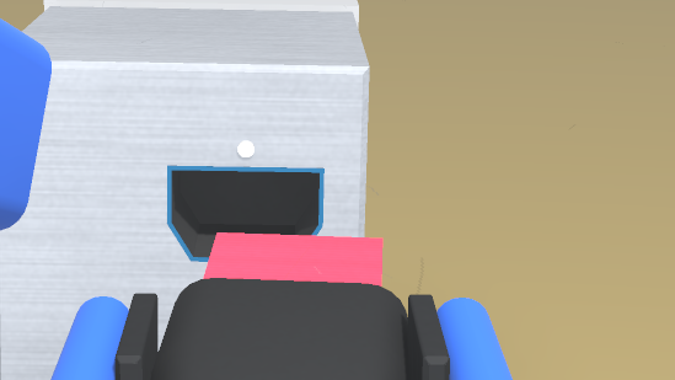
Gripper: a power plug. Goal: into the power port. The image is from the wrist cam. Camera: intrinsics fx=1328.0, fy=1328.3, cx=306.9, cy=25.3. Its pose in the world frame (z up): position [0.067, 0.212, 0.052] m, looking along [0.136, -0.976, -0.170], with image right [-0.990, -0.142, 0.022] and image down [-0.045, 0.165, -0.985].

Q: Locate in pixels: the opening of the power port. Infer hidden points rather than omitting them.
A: (245, 214)
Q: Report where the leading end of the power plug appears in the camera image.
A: (299, 279)
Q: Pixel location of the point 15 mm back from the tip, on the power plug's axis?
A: (288, 352)
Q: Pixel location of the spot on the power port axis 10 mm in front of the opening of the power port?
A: (242, 242)
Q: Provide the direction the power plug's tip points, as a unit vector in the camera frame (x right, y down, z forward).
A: [0.06, -0.28, 0.96]
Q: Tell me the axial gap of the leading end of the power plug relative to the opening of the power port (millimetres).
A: 18.9 mm
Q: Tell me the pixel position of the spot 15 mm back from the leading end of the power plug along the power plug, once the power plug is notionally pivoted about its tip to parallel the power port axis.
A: (301, 336)
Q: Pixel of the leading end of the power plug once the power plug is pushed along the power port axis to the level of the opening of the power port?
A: (298, 223)
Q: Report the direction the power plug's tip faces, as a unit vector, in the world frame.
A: [0.08, -0.99, 0.11]
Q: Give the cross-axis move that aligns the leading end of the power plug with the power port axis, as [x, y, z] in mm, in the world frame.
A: [6.3, 1.0, 1.0]
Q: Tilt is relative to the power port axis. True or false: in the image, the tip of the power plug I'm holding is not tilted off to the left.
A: True
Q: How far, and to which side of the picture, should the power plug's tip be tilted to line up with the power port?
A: 4° to the left
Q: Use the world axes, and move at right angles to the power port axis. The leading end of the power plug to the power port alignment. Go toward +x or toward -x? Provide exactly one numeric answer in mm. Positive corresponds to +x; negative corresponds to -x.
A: 6.3
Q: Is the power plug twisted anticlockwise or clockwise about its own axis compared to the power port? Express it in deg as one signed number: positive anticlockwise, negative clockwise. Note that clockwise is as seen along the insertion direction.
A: 1
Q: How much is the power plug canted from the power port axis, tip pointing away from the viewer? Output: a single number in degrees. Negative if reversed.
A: -7
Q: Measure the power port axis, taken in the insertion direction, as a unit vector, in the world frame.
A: [0.16, -0.99, 0.00]
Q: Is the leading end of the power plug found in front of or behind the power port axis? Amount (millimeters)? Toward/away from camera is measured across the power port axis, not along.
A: Behind, 0.9 mm
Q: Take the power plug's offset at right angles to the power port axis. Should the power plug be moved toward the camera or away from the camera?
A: toward the camera
